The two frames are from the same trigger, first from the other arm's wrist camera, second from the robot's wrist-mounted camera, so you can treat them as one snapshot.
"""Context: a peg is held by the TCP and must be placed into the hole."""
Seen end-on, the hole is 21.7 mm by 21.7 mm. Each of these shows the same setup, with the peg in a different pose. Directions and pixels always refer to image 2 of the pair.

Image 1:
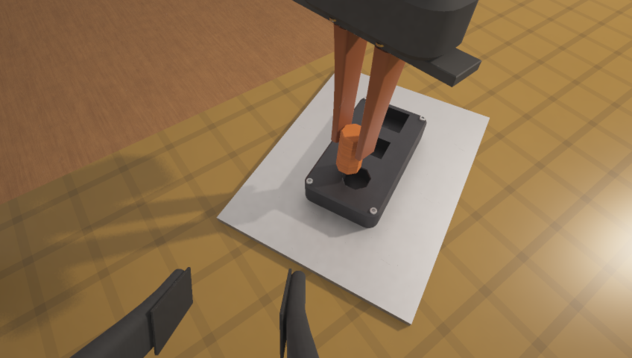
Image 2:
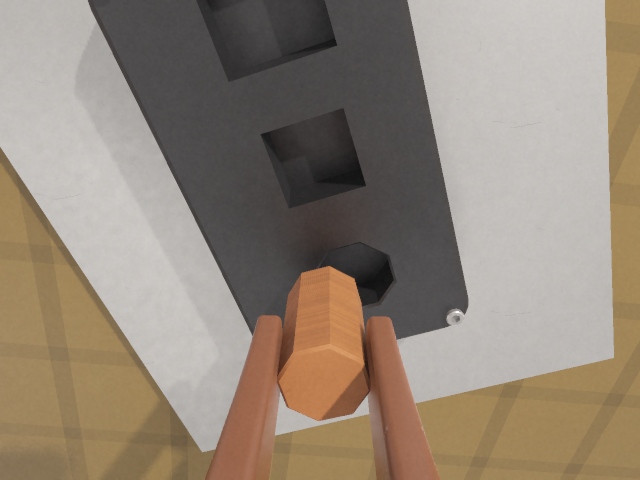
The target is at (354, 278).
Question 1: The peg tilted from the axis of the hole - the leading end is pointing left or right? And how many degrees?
right, 1°

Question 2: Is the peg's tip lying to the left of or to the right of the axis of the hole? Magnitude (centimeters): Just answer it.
left, 0.9 cm

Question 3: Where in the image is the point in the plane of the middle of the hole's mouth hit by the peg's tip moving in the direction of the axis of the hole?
(324, 281)

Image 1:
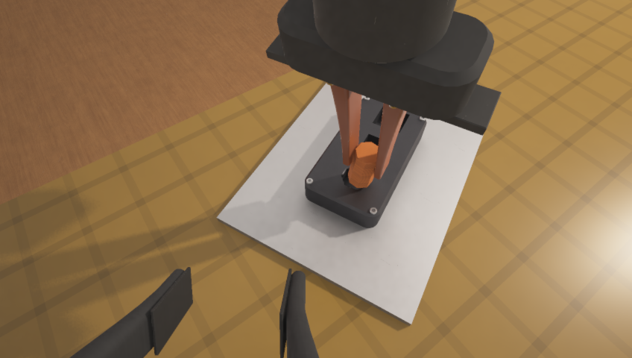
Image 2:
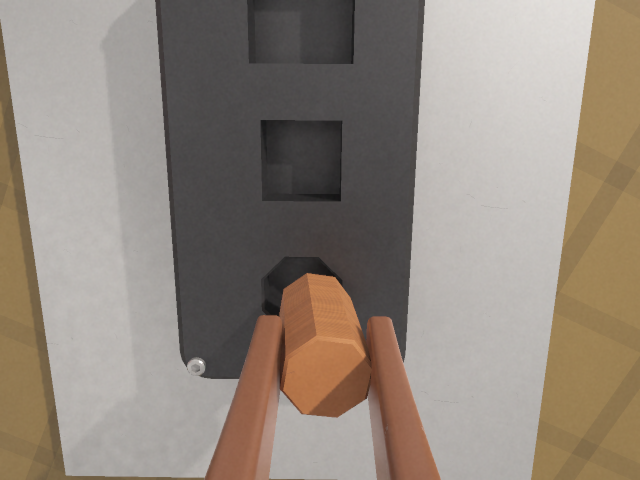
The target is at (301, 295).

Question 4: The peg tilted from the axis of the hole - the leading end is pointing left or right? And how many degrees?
left, 6°

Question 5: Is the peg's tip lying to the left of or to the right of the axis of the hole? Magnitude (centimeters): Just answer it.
right, 0.4 cm

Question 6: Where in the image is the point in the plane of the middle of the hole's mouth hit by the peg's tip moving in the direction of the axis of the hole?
(315, 300)

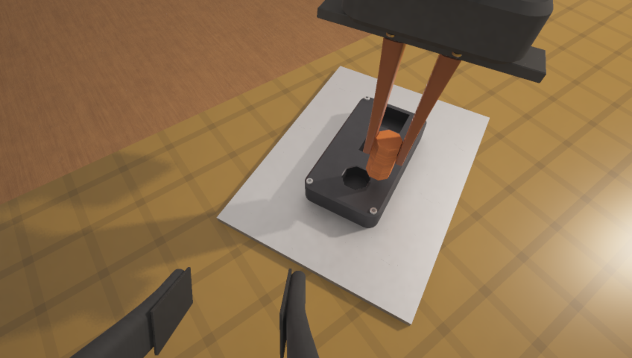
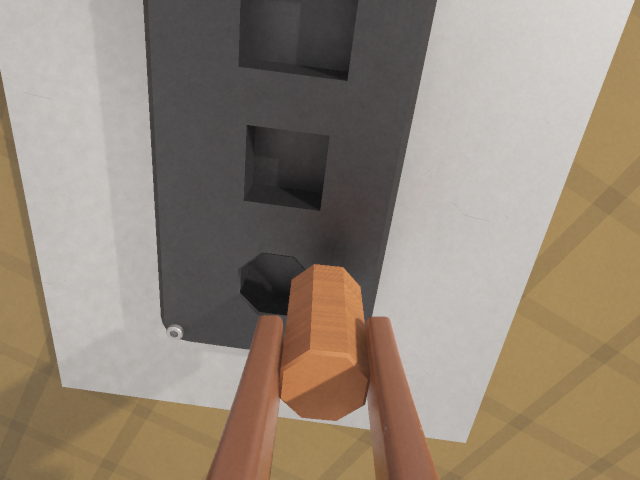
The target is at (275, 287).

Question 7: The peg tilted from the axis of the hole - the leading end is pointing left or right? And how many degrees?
left, 3°

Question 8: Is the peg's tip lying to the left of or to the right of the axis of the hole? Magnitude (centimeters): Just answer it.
right, 1.4 cm

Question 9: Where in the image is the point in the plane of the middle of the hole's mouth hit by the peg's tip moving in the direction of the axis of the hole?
(326, 273)
